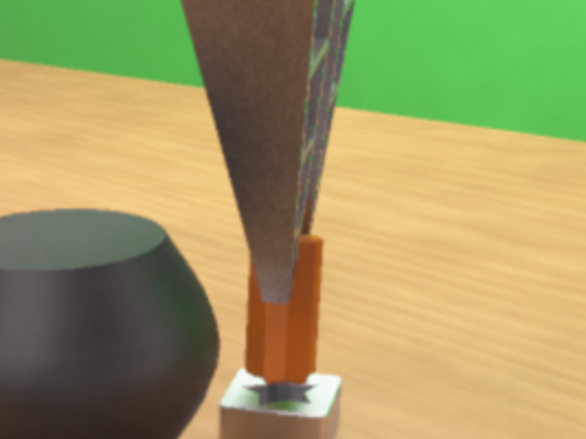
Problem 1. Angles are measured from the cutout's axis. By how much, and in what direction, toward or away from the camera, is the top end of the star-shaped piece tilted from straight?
11° away from the camera
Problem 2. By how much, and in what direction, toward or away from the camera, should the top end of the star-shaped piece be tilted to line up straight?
11° toward the camera
